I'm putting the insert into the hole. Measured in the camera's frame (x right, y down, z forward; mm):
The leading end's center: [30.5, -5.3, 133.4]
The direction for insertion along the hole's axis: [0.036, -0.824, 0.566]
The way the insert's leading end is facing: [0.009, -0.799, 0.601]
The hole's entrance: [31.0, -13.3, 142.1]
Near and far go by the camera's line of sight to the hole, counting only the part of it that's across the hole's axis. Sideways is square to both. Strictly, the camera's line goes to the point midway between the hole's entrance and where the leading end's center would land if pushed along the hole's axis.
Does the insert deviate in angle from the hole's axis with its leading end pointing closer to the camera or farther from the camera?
farther
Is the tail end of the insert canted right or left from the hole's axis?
right
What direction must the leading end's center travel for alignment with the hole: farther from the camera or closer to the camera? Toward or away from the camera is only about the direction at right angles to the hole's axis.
farther
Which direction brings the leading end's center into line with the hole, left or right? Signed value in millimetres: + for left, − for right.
+1
